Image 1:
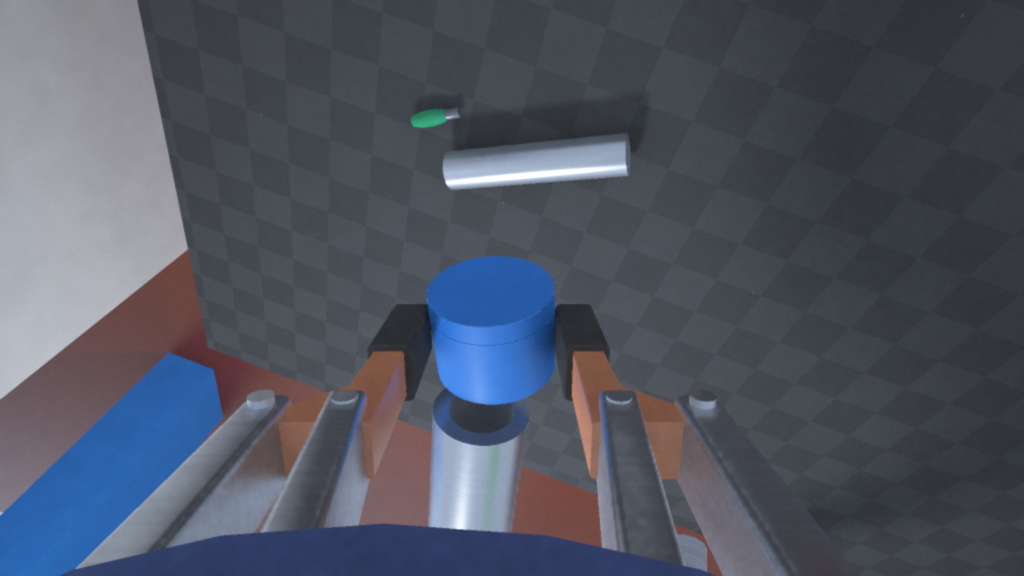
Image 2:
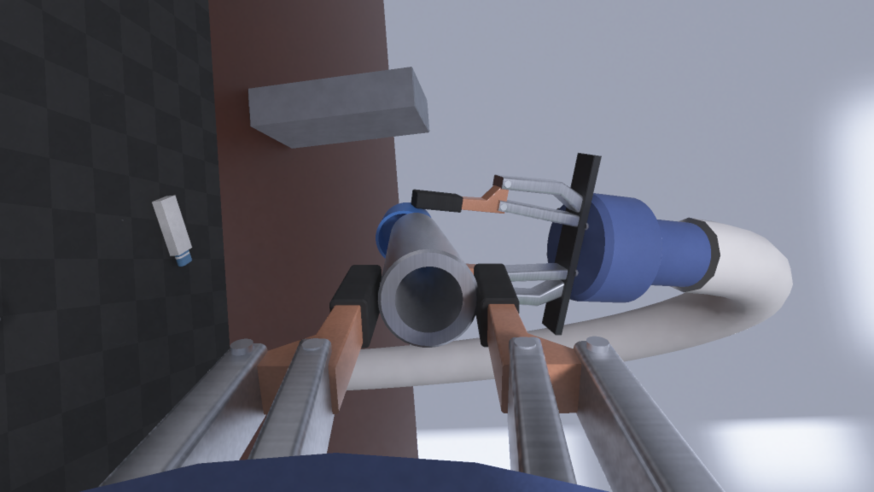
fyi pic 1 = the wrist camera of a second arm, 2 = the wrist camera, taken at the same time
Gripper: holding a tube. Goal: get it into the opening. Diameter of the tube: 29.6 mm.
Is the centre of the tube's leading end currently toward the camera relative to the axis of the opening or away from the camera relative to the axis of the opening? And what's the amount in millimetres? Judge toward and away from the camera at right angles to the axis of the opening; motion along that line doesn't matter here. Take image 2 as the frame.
toward, 6.0 mm
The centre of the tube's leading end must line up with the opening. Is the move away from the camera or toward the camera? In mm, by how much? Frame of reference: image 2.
away, 6.0 mm
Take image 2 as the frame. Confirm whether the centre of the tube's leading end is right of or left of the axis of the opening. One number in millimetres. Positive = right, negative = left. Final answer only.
6.4
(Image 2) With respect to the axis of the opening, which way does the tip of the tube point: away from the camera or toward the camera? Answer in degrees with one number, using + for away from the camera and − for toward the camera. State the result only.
9
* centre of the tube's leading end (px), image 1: (481, 409)
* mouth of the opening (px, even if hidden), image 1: (496, 361)
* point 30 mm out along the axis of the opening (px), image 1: (502, 430)
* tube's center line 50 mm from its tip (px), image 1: (471, 517)
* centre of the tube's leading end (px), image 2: (415, 238)
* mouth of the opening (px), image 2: (404, 239)
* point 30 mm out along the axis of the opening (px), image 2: (400, 253)
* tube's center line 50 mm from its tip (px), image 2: (418, 251)
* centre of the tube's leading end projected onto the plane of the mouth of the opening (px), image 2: (416, 232)
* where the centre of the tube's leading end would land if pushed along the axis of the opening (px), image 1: (478, 378)
